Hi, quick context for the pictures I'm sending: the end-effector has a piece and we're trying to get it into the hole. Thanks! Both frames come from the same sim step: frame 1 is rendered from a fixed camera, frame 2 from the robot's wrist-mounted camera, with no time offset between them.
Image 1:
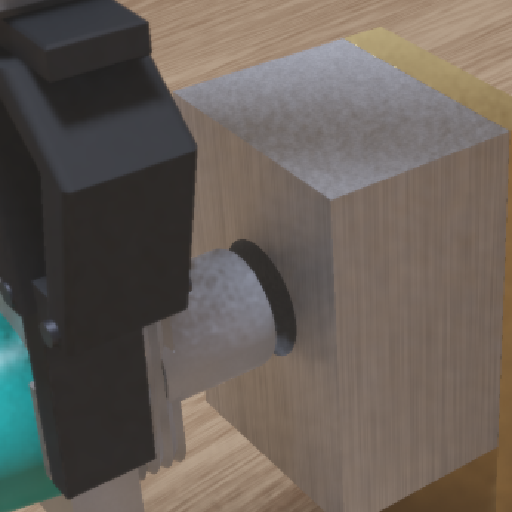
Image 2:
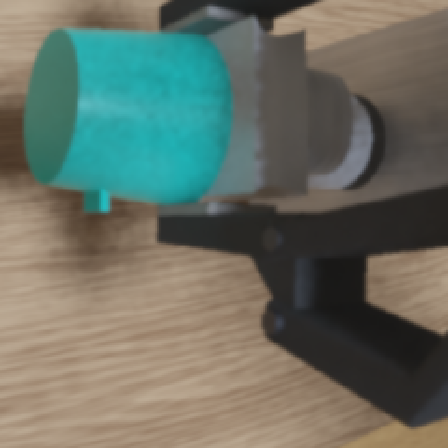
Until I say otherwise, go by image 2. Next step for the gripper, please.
It's lined up and straight, so push it straight in.

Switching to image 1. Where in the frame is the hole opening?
[260, 297]

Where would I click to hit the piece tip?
[242, 305]

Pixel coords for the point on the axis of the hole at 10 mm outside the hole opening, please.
[222, 313]

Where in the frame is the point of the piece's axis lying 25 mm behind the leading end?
[142, 347]

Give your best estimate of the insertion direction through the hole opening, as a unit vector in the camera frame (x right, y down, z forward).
[0.76, -0.34, 0.55]

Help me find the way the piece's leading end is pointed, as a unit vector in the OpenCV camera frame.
[0.77, -0.34, 0.54]

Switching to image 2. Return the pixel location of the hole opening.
[350, 142]

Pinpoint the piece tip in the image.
[338, 140]

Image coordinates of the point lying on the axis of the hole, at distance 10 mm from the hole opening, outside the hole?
[325, 139]

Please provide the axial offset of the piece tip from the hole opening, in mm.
4.7

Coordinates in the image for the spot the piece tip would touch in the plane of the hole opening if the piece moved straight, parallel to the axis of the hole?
[349, 142]

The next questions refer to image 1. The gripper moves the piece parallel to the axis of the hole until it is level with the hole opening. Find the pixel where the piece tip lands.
[260, 297]

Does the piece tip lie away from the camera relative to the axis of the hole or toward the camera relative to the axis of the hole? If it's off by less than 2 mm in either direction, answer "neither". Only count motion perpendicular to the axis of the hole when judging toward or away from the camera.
neither
